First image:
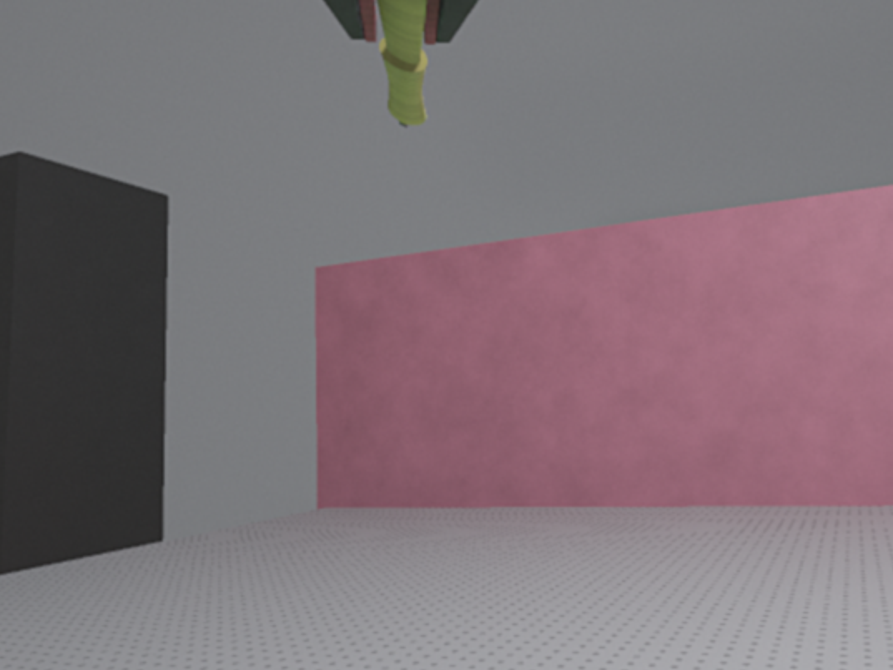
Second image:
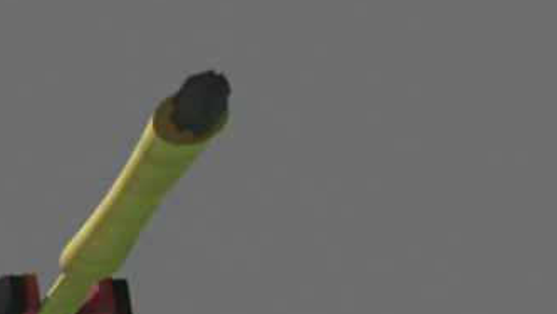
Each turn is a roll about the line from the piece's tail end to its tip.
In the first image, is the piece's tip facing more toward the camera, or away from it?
Away

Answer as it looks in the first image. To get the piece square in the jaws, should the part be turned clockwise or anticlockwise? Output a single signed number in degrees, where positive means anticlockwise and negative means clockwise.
27.5

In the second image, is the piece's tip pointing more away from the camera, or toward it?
Toward
